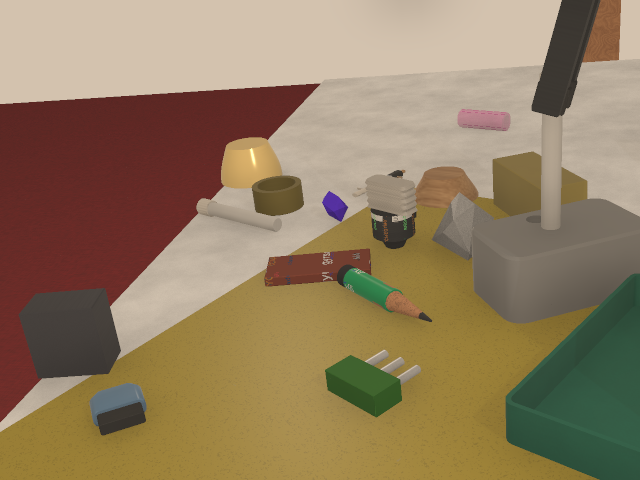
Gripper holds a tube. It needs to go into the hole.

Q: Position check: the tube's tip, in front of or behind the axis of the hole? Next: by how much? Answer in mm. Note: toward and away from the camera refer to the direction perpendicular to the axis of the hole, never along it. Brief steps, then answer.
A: Tip at (550, 227), hole at (535, 219)
Gap along the axis ≈ 0.5 mm
Pushed straight in, it lands at (550, 228)
Its miss has a component of 8.9 px toward the viewer
Scale that way ≈ 0.64 px/mm
Offset = 8.9 / 0.64 = 13.9 mm
Final answer: in front, 13.9 mm

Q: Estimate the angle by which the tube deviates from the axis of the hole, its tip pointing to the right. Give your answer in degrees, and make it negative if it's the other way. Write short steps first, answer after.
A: Tip at (550, 227)
50 mm back along its center line: (551, 146)
If it were straight, that would be at (550, 148)
The difference has a component of 1.0 px to the right
At about 1.79 px/mm, that's 1.0 / 1.79 = 0.6 mm
Its rear end leans asin(0.6 / 50) = 1° that way, so its tip points to the left
Final answer: -1

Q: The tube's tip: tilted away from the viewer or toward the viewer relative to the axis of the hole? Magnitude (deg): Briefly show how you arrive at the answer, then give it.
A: If it were straight, the tube would be seen about 67° from end-on
It's seen about 71° from end-on
Its rear end leans 71 - 67 = 4° away from the viewer, so its tip points toward the viewer
Final answer: toward, 4°

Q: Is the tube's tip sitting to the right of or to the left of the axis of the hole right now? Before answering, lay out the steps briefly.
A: Tip at (550, 227), hole at (535, 219)
Gap along the axis ≈ 0.5 mm
Pushed straight in, it lands at (550, 228)
Its miss has a component of 14.7 px to the right
Scale that way ≈ 1.69 px/mm
Offset = 14.7 / 1.69 = 8.7 mm
Final answer: right

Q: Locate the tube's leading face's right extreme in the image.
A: (559, 227)

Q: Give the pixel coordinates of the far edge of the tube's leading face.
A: (550, 224)

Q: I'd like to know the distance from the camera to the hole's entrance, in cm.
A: 50.6 cm
